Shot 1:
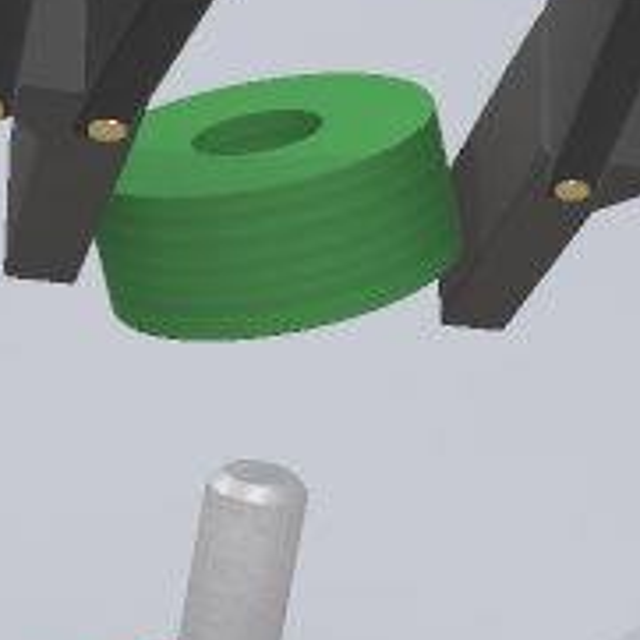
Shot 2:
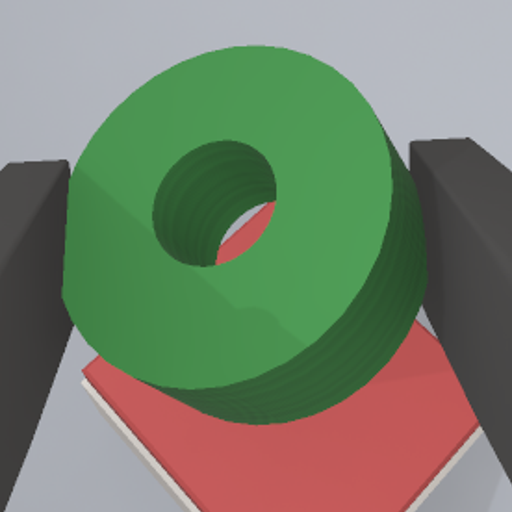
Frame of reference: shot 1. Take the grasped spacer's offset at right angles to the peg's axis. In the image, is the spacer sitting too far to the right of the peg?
No
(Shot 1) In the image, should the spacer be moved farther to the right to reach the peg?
Yes
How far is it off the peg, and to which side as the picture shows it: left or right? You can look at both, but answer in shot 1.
1.0 mm to the left
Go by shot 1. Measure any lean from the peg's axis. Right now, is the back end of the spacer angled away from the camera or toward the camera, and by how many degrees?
Toward the camera, 4.1 degrees
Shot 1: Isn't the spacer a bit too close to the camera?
Yes
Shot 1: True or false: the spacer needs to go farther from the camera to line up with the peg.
True
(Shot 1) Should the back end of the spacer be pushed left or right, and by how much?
Right, 21.0°
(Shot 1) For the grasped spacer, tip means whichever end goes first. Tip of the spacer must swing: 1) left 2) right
1
